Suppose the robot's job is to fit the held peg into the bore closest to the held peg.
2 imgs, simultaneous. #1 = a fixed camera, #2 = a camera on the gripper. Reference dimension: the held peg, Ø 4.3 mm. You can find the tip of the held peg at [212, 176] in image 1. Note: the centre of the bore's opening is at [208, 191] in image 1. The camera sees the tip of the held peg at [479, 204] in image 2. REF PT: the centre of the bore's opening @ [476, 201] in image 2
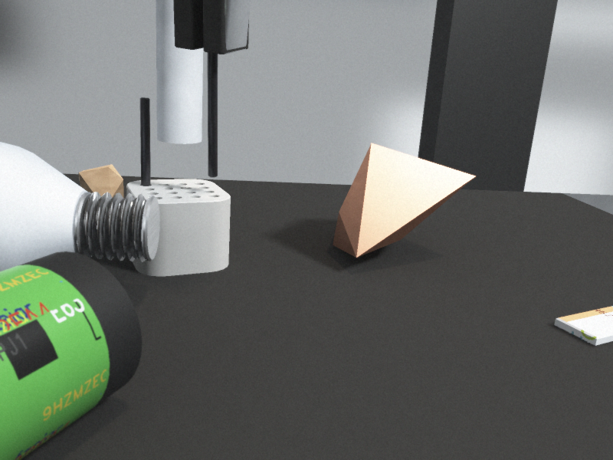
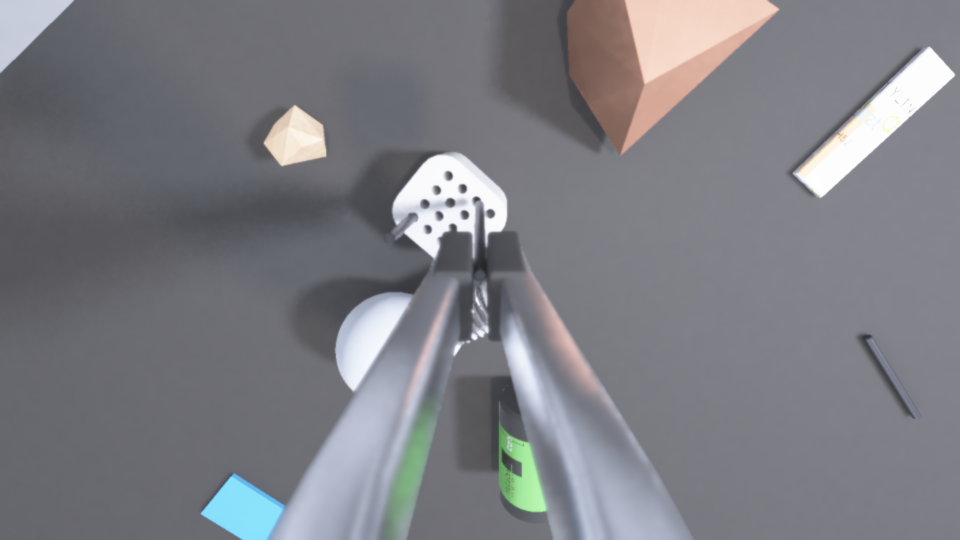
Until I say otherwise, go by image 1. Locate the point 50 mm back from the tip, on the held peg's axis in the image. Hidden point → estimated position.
[212, 64]
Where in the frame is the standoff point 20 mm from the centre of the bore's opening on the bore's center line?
[209, 148]
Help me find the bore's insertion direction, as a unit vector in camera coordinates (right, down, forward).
[-0.07, 0.96, 0.29]
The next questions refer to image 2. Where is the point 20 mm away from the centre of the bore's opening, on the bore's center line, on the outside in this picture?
[472, 209]
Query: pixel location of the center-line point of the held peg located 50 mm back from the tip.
[479, 252]
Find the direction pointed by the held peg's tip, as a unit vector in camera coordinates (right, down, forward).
[0.00, -0.46, 0.89]
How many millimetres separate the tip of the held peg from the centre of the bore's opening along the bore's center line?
7.5 mm
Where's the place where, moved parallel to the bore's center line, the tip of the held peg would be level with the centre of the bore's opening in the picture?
[481, 202]
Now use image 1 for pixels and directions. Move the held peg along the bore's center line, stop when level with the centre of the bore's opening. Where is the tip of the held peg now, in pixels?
[212, 192]
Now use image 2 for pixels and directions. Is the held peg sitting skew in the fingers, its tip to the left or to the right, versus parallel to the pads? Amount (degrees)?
0°
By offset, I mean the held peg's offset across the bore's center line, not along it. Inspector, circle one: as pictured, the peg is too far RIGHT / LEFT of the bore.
Right
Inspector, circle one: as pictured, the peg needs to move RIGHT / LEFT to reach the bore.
Left
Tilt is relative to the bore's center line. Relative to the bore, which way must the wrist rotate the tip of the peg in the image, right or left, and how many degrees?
Right, 4 degrees
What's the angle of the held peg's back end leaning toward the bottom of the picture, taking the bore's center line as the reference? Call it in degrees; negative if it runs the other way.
+9
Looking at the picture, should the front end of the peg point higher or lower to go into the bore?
lower
